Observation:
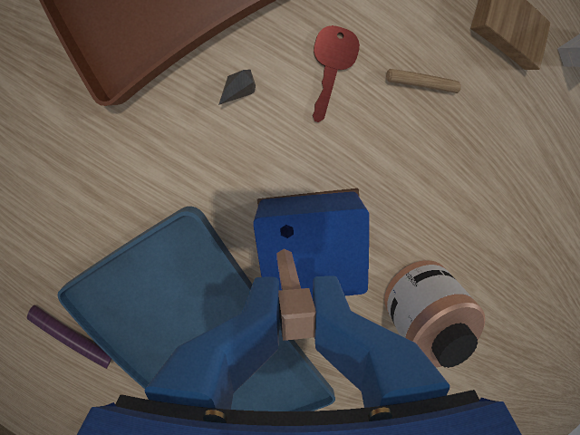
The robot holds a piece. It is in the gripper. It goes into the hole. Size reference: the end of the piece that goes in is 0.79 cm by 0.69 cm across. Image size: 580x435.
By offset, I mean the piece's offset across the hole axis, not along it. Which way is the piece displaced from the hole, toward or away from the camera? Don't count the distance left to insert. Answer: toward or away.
away
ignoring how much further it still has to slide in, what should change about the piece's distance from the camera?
make it closer
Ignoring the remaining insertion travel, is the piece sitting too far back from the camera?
Yes.
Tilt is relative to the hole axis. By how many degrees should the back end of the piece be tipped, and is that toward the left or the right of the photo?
7°, toward the left.
